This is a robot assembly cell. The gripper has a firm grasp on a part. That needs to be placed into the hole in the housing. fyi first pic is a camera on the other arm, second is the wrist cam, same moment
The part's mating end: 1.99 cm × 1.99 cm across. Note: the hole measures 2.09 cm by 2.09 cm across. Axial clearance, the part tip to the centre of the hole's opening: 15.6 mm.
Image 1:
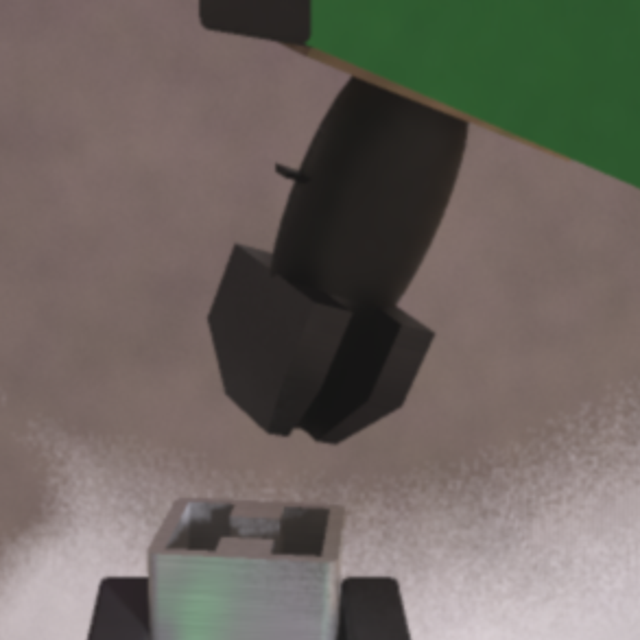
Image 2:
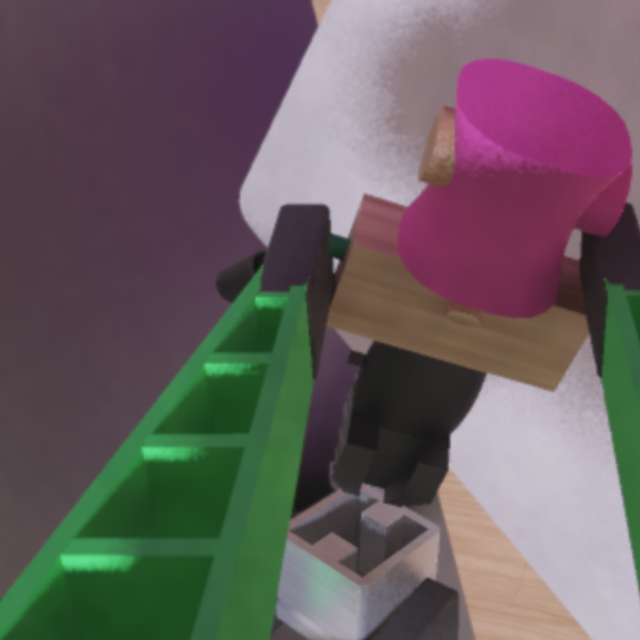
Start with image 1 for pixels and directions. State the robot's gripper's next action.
Swing the part's tail end 20° to the left and 4° away from the viewer, pivoting on its tip. Turn it 38° clockwise, as seen from its tail end. Shift the part 3.7 mm to the left and 1.0 mm away from the viewer. Then push it straight in.
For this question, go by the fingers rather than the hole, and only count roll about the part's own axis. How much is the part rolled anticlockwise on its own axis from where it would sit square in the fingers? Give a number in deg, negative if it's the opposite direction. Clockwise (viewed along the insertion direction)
-3
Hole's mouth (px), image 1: (251, 527)
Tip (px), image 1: (280, 419)
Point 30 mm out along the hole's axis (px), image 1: (254, 308)
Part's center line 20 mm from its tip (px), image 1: (339, 277)
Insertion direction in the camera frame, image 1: [-0.01, 0.92, 0.40]
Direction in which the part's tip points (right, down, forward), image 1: [-0.36, 0.82, 0.44]
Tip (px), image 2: (374, 477)
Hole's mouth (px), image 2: (359, 529)
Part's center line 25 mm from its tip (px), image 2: (412, 396)
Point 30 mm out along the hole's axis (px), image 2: (366, 408)
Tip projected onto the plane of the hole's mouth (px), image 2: (370, 539)
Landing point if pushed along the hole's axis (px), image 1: (277, 530)
